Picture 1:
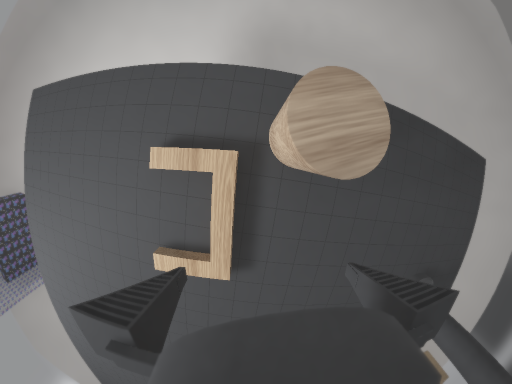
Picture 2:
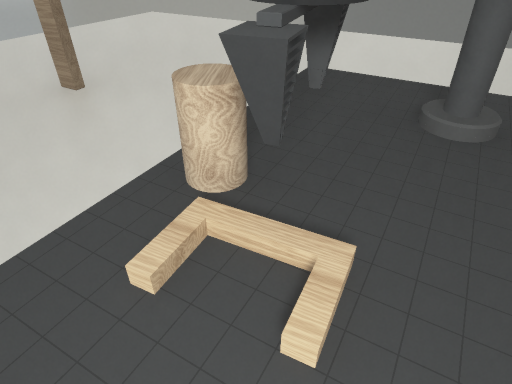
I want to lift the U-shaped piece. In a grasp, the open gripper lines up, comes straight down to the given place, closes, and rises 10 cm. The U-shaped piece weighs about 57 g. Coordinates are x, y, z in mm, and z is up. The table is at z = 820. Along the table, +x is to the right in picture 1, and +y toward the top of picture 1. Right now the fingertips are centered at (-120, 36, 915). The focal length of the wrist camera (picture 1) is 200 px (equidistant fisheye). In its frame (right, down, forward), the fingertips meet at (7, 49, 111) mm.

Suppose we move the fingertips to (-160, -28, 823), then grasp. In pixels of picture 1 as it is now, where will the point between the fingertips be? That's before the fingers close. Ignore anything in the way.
(225, 277)

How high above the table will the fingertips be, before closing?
3 mm

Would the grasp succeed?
No.

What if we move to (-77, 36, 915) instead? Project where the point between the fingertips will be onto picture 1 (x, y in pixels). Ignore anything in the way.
(337, 270)

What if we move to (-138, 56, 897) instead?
(238, 233)

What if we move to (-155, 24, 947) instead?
(201, 327)
